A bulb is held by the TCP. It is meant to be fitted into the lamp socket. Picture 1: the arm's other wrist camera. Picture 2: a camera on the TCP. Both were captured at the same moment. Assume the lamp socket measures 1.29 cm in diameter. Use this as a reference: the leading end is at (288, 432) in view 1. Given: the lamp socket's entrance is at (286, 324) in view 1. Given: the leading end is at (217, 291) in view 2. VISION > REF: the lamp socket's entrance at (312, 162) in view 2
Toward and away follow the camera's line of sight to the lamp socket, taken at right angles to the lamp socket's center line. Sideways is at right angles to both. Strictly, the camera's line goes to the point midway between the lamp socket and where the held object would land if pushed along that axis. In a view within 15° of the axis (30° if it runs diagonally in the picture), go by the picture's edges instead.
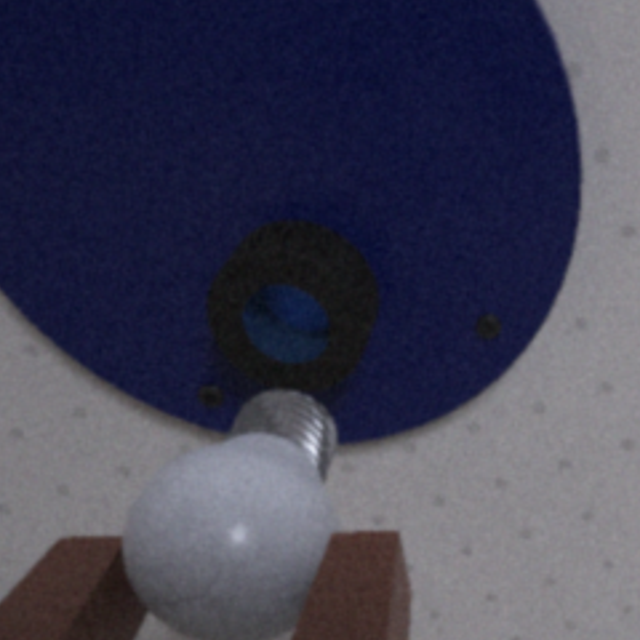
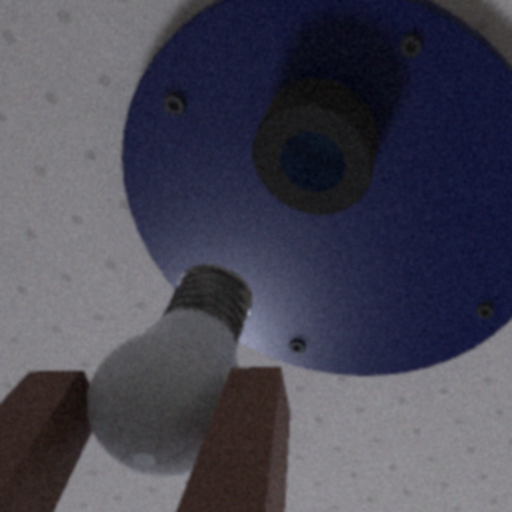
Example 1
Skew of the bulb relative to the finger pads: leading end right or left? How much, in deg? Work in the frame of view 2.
4° right

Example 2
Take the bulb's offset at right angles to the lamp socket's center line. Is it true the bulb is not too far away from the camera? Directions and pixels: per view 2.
No

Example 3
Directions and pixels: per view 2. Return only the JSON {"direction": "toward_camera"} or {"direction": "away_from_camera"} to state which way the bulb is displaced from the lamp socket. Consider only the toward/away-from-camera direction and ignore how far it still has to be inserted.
{"direction": "away_from_camera"}

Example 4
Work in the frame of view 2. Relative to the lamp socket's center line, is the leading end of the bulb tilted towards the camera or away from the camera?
Towards
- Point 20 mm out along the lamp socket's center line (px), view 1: (252, 385)
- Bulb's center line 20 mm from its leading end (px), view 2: (180, 377)
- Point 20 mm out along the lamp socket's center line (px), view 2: (295, 213)
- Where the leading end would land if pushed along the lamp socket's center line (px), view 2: (265, 178)
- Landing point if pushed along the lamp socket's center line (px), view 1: (348, 302)
